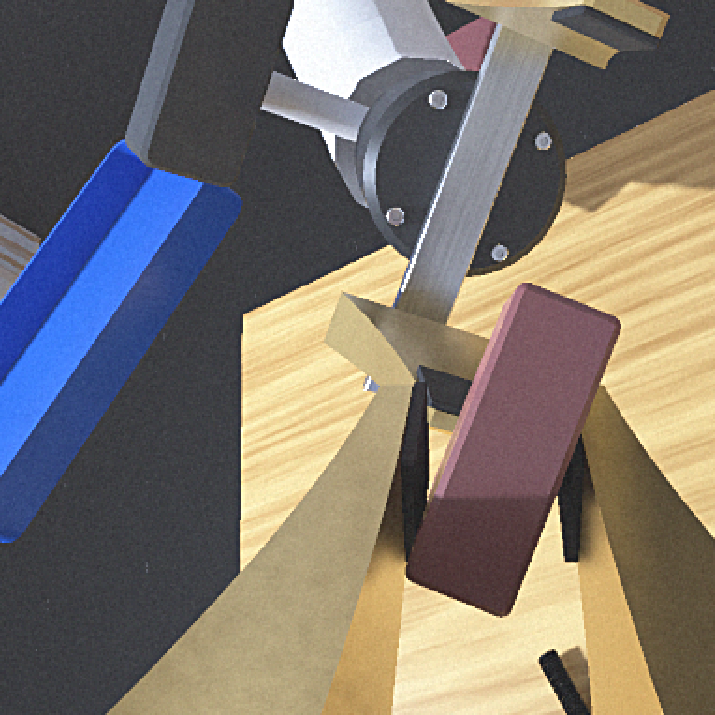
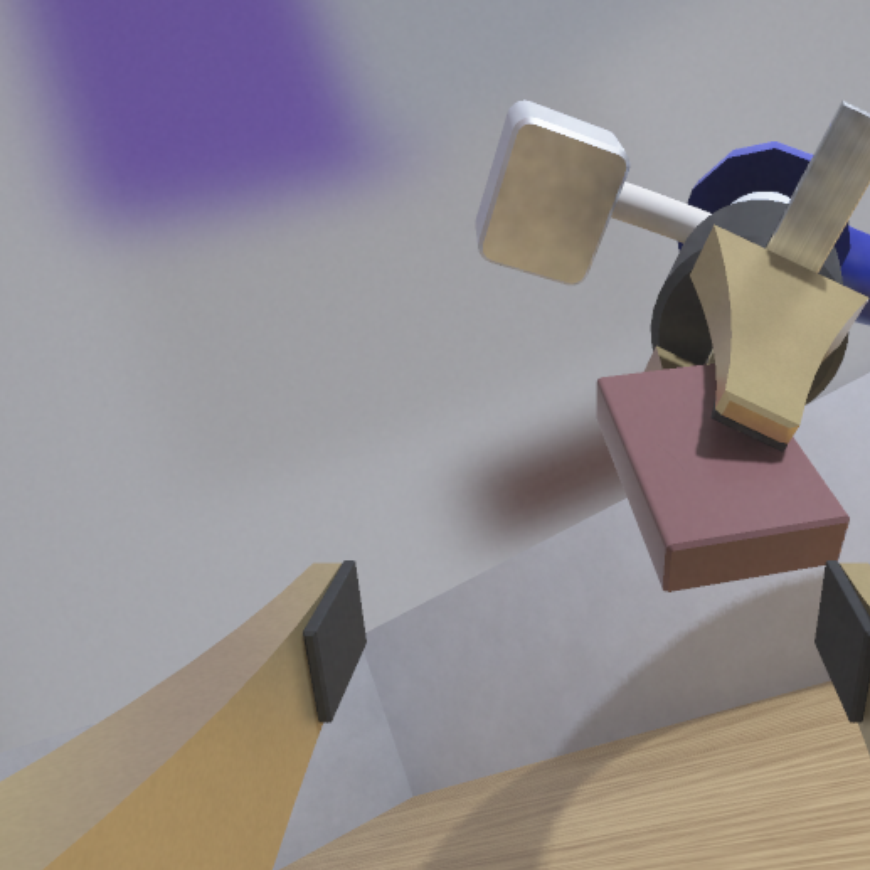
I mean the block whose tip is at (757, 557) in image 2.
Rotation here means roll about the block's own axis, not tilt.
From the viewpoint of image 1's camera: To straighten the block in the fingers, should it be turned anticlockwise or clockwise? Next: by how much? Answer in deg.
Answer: 22° anticlockwise
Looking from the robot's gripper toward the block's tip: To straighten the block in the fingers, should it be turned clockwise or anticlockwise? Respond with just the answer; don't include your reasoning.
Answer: anticlockwise
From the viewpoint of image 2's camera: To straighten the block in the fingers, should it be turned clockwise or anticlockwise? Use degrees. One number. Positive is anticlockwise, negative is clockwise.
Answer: -22
